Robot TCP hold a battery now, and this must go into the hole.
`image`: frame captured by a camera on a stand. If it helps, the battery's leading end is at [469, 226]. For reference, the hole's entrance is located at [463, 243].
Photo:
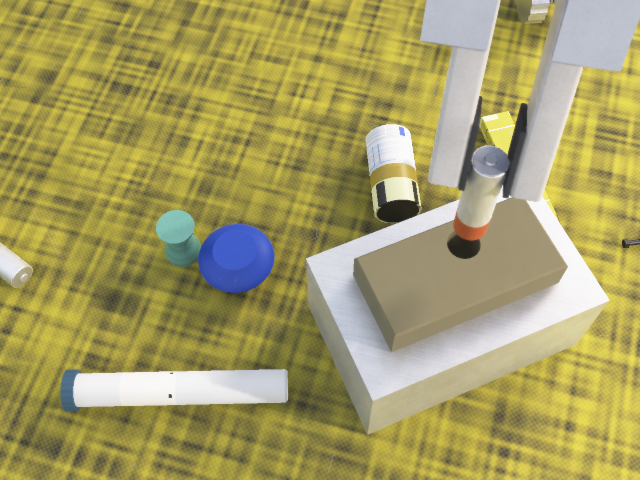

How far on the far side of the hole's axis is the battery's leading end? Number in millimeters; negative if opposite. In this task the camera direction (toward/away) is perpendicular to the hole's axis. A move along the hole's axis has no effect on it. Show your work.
Lower end at [469, 226], hole at [463, 243]
Gap along the axis ≈ 23.5 mm
Pushed straight in, it lands at [462, 251]
Its miss has a component of 7.6 px nearer to the camera
Scale that way ≈ 1.95 px/mm
Offset = 7.6 / 1.95 = 3.9 mm
Answer: -3.9
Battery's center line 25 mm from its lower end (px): [479, 195]
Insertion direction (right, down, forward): [0.01, 0.47, 0.88]
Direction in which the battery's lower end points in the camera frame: [0.01, 0.47, 0.88]
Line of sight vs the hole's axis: 29°
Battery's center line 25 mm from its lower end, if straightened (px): [479, 195]
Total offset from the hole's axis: 3.9 mm
